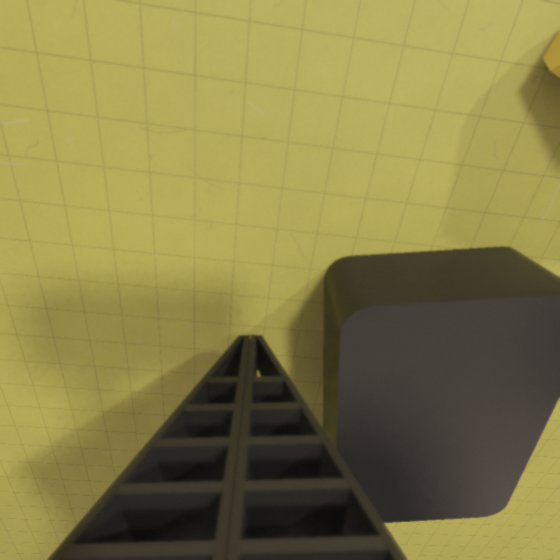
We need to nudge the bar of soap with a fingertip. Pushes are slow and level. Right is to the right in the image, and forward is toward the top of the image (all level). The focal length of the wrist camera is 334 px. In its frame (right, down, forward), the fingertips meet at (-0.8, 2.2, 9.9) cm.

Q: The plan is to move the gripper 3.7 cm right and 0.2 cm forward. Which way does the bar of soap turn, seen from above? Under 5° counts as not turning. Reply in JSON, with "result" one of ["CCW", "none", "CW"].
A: {"result": "CW"}

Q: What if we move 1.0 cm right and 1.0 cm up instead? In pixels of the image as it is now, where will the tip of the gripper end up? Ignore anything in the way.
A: (285, 376)
